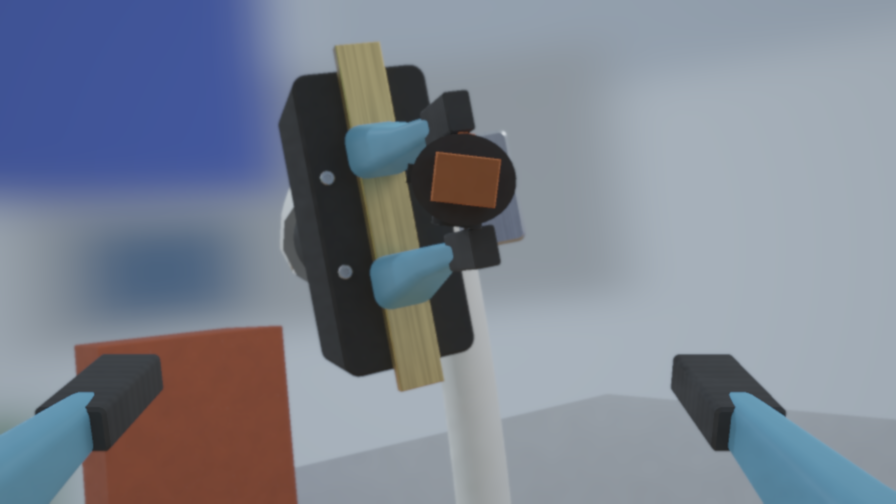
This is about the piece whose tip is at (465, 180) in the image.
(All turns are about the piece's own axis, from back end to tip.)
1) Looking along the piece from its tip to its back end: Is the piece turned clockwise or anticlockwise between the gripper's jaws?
Clockwise
